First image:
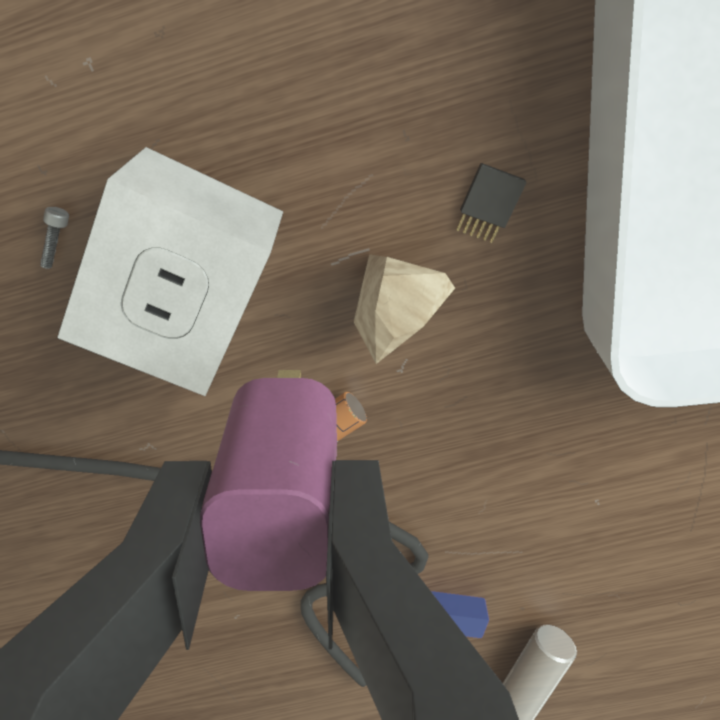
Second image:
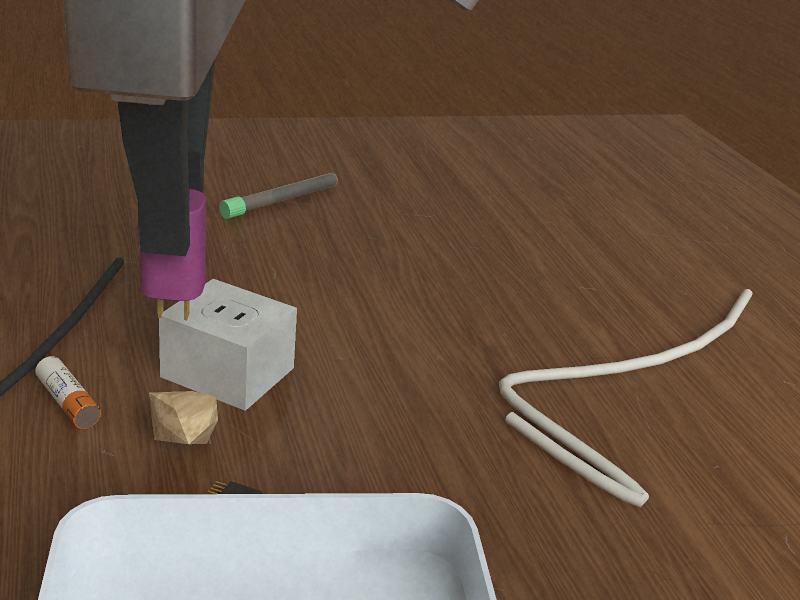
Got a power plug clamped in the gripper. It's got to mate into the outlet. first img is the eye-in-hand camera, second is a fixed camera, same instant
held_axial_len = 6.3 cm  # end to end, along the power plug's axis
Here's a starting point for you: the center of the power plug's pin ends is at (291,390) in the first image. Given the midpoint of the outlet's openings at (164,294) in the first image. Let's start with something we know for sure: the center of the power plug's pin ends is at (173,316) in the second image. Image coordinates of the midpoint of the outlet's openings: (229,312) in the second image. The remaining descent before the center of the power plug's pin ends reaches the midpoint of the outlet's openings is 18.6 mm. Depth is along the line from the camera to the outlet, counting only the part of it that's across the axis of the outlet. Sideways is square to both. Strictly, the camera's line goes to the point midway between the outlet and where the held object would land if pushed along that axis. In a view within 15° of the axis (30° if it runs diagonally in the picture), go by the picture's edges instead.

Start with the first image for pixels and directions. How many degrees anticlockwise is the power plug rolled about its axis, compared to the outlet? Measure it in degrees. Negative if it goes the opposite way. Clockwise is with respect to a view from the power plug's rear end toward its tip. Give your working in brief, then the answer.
Across its tip, its midline runs from (280,390) to (301,390)
Matched to the outlet, that would run from (281,386) to (301,394)
So it's rolled about 27° anticlockwise
Final answer: 27

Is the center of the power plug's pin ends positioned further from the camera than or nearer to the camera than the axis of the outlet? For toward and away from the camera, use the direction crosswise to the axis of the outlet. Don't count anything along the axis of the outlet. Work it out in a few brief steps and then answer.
The first image: tip at (291,390), outlet at (164,294)
The second image: tip at (173,316), outlet at (229,312)
Let g be the gap along the axis, d the offset away from the first image's camera, and s the offset to the right in the first image
s ≈ 44.1 mm
In the first image it looks 5.8 mm out along the axis: 0.47 g + 0.86 d - 0.19 s = 5.8
In the second image it looks -2.3 mm out along the axis: 0.86 g + 0.25 d - 0.45 s = -2.3
Solving: g = 18.6 mm, d = 6.3 mm
Final answer: further
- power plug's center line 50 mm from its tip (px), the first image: (272,504)
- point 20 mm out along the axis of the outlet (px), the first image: (146,324)
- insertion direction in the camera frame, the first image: [0.00, -0.49, 0.87]
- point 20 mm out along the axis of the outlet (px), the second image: (230,279)
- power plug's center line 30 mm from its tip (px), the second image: (173,262)
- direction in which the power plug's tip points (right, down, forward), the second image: [-0.10, 0.86, 0.49]
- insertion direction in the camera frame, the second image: [-0.10, 0.86, 0.50]
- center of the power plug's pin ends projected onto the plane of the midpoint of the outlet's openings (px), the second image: (174,348)
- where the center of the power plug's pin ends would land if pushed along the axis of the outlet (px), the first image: (296,359)
